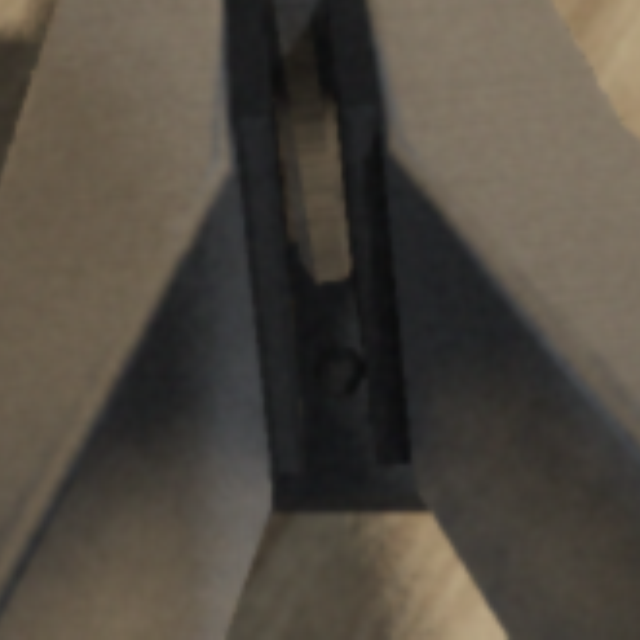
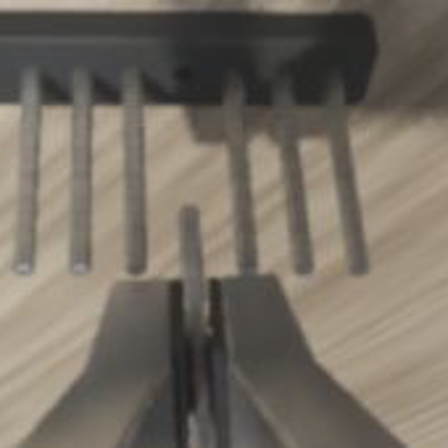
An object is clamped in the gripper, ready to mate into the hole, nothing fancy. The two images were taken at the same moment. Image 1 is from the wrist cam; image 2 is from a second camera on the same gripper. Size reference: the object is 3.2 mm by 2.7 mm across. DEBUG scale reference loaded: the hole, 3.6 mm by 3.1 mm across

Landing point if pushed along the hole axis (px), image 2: [181, 73]
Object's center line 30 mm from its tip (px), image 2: [203, 419]
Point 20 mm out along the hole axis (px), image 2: [187, 180]
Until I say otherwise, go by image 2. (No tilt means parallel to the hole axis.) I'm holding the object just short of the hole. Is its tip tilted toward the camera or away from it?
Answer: Toward the camera.
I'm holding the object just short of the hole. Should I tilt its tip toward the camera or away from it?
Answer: Away from the camera.
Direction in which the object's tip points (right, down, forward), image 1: [0.09, 0.58, 0.81]
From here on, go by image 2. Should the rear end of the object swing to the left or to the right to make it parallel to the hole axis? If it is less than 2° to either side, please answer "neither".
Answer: neither
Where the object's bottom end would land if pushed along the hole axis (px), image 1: [341, 371]
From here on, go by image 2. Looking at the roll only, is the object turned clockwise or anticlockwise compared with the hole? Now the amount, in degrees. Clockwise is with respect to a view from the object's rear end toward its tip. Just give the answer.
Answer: Anticlockwise, 5°
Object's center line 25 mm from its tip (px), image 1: [296, 36]
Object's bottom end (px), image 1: [329, 259]
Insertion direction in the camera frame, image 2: [-0.02, -0.79, 0.61]
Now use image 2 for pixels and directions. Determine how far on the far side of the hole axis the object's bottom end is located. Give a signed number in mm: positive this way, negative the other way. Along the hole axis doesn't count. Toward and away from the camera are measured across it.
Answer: 0.0
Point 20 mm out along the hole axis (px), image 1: [329, 283]
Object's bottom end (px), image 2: [188, 208]
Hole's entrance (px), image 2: [182, 73]
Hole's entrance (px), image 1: [339, 371]
